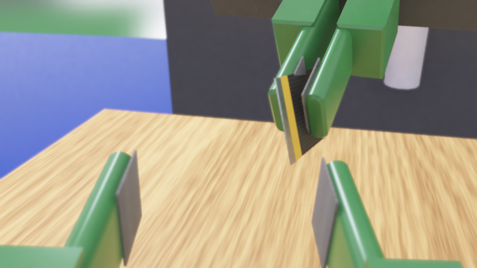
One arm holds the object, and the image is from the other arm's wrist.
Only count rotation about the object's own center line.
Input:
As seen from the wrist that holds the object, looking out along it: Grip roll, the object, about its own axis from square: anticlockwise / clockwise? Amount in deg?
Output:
17° clockwise
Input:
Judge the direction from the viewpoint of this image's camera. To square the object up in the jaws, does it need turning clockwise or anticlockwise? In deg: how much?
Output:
17° clockwise
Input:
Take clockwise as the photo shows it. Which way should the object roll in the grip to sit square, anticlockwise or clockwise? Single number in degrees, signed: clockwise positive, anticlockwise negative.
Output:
17
